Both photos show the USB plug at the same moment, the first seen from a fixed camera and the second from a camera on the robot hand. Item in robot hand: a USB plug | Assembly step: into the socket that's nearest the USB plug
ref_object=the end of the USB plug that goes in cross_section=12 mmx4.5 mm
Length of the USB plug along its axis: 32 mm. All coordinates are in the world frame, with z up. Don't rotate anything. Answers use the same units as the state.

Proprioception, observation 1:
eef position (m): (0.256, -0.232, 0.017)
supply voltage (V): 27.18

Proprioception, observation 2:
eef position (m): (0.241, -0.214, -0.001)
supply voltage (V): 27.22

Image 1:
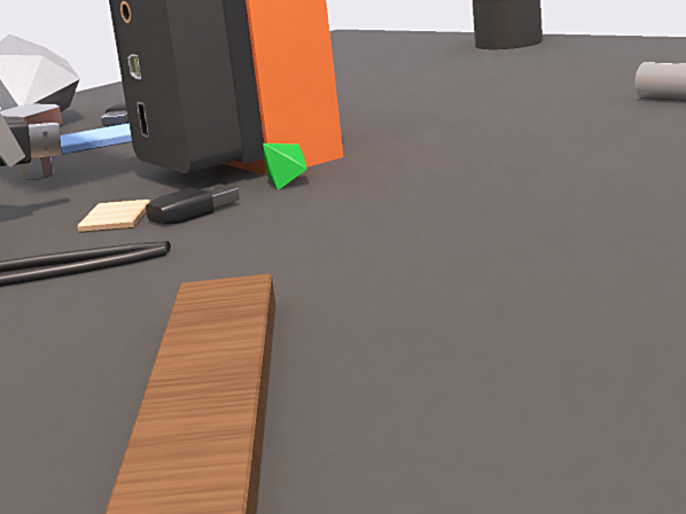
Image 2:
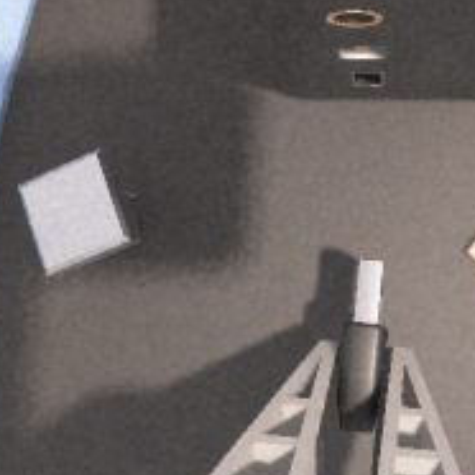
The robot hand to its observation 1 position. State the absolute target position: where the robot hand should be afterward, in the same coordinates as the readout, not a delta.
(0.256, -0.232, 0.017)
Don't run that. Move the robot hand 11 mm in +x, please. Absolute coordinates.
(0.252, -0.214, -0.001)
